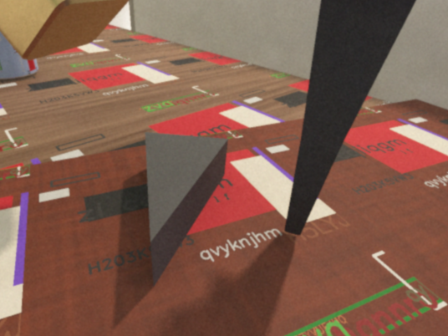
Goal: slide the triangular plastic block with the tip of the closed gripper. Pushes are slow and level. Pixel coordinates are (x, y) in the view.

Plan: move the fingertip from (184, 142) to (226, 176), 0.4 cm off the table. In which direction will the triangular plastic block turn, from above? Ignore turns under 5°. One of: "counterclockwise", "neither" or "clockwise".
clockwise
